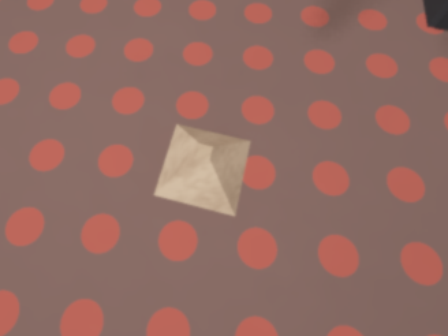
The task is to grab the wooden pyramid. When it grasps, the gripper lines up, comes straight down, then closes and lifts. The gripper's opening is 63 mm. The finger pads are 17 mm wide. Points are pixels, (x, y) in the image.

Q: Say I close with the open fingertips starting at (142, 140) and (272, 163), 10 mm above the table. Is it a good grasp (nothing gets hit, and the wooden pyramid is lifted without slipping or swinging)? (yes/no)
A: no
